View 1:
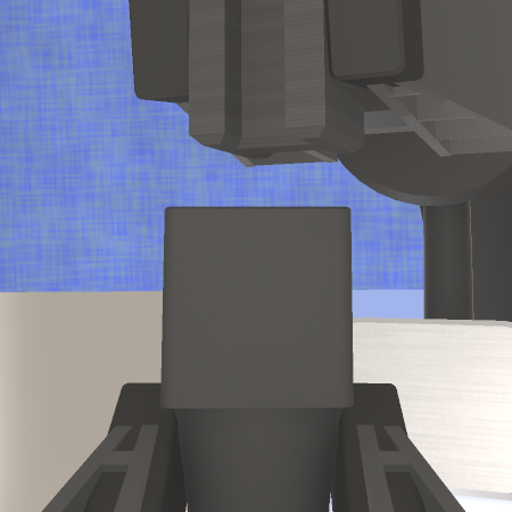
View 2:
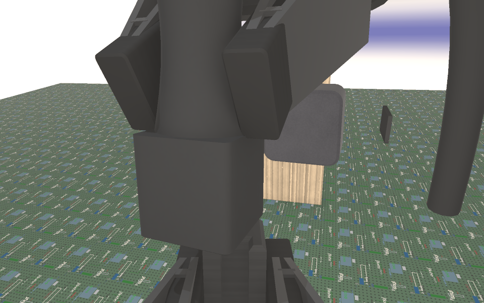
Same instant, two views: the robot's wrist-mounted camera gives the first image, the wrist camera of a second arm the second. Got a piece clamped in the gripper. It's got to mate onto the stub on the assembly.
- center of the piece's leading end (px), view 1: (259, 213)
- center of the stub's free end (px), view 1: (281, 149)
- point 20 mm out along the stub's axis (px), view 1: (283, 310)
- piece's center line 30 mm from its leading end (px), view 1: (258, 435)
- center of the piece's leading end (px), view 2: (206, 223)
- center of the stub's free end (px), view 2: (235, 231)
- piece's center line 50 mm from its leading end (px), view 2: (200, 12)
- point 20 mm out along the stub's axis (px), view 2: (234, 165)
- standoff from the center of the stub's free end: 7.5 mm
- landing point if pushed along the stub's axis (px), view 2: (207, 249)
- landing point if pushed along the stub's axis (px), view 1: (259, 160)
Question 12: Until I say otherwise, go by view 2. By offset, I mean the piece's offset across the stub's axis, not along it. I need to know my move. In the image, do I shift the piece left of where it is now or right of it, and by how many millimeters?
Right of it, 7.8 mm
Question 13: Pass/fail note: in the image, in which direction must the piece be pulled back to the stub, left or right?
Right
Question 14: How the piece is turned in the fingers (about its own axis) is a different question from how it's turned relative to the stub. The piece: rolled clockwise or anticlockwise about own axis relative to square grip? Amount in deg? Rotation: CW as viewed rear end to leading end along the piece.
0°
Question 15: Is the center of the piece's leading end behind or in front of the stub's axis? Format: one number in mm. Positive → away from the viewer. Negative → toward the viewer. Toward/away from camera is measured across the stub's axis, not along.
-9.0
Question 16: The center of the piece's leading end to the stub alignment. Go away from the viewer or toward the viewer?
away
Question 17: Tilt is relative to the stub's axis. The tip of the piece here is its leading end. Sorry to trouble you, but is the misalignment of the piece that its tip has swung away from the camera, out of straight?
No
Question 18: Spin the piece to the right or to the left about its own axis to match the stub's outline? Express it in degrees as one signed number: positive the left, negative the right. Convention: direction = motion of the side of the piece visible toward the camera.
-22
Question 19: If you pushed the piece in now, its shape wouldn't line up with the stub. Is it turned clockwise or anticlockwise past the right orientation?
It's turned clockwise past it.
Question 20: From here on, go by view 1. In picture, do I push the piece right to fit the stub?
Yes
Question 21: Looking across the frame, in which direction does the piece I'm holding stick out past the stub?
To the left.
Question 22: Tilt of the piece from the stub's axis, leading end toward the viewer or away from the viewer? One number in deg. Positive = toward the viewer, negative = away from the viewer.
-2
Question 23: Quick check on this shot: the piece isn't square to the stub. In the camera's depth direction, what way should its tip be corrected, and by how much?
Toward the camera, 2°
